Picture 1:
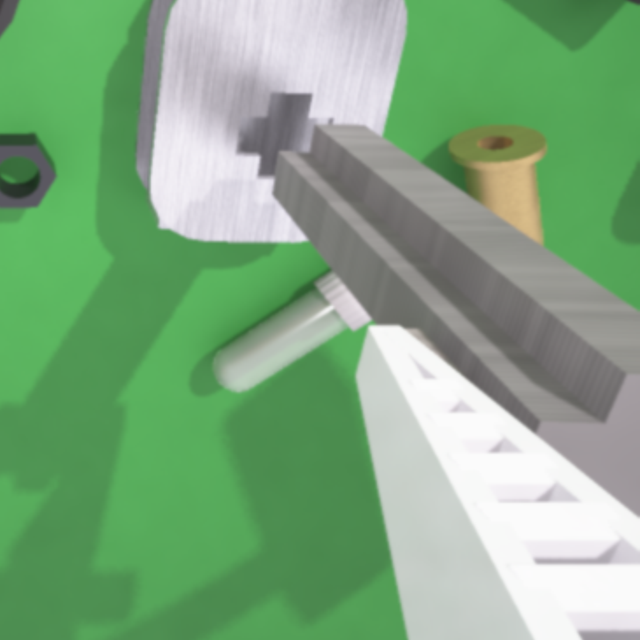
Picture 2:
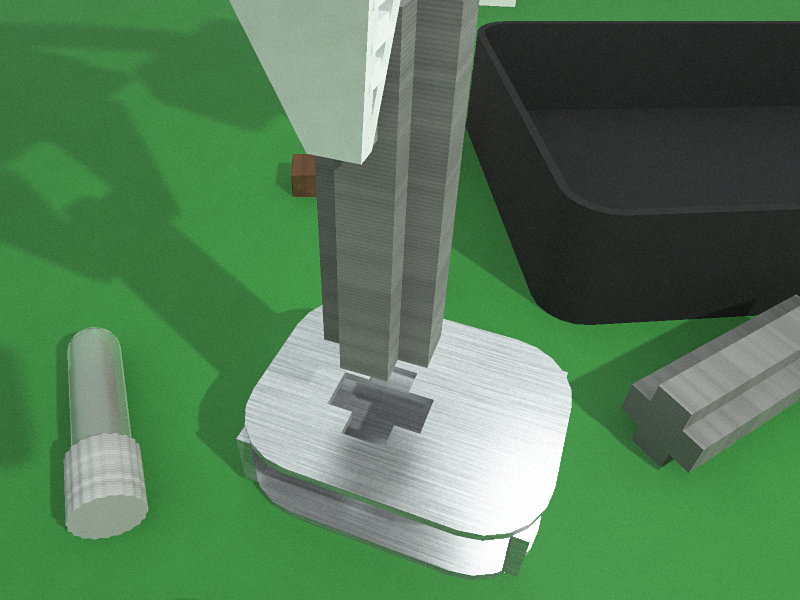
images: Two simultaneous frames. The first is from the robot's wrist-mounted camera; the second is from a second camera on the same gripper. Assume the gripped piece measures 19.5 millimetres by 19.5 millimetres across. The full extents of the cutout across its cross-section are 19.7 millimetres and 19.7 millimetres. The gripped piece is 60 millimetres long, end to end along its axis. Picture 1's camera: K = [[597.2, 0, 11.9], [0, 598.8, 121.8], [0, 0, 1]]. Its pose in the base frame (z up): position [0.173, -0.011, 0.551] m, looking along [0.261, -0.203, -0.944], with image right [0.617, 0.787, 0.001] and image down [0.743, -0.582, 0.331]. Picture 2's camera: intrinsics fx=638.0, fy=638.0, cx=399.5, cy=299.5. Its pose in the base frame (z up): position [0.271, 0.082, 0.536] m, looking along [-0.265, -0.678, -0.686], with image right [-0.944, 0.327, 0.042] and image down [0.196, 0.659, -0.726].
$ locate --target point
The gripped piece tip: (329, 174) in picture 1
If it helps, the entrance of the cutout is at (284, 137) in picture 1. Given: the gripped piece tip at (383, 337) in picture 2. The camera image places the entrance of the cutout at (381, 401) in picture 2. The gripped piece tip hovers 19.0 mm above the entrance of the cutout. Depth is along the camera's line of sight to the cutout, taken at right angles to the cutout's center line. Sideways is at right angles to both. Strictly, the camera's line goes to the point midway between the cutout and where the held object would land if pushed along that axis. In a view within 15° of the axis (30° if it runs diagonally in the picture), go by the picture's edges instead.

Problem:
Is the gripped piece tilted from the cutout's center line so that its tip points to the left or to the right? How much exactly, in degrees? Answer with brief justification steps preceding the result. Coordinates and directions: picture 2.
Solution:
Tip at (383, 337)
50 mm back along its center line: (391, 62)
If it were straight, that would be at (392, 69)
The difference has a component of 0.9 px to the left
At about 7.76 px/mm, that's 0.9 / 7.76 = 0.1 mm
Its tail end leans asin(0.1 / 50) = 0° that way
So: 0 degrees
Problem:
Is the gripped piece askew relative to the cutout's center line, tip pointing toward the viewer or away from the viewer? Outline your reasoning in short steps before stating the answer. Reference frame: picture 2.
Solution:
If it were straight, the gripped piece would be seen about 43° from end-on
It's seen about 46° from end-on
Its tail end leans 46 - 43 = 3° away from the viewer, so its tip points toward the viewer
So: toward
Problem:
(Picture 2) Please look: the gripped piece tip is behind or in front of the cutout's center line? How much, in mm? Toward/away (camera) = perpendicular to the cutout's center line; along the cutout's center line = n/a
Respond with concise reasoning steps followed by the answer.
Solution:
Picture 2: tip at (383, 337), cutout at (381, 401)
Picture 1: tip at (329, 174), cutout at (284, 137)
Let g be the gap along the axis, d the offset away from picture 2's camera, and s the offset to the right in picture 2
s ≈ 0.0 mm
In picture 2 it looks 11.5 mm out along the axis: 0.61 g + 0.79 d = 11.5
In picture 1 it looks 10.0 mm out along the axis: 0.53 g - 0.47 d - 0.71 s = 10.0
Solving: g = 18.9 mm, d = 0.0 mm
So: 0.0 mm
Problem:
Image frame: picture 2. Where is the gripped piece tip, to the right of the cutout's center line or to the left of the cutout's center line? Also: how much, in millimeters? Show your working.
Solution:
Tip at (383, 337), cutout at (381, 401)
Gap along the axis ≈ 19.0 mm
Pushed straight in, it lands at (380, 401)
Its miss has a component of 0.1 px to the left
Scale that way ≈ 4.95 px/mm
Offset = 0.1 / 4.95 = 0.0 mm
So: 0.0 mm
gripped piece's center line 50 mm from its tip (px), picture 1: (548, 378)
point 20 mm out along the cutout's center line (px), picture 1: (331, 176)
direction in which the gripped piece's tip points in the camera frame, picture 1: [0.04, -0.35, 0.94]
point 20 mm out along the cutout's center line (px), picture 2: (383, 333)
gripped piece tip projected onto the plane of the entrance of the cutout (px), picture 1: (284, 137)
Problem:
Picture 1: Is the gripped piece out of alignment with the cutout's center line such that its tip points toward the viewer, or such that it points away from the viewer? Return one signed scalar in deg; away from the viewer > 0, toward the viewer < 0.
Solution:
1
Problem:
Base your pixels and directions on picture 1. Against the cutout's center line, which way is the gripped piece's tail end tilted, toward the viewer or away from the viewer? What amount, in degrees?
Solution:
toward, 1 degree
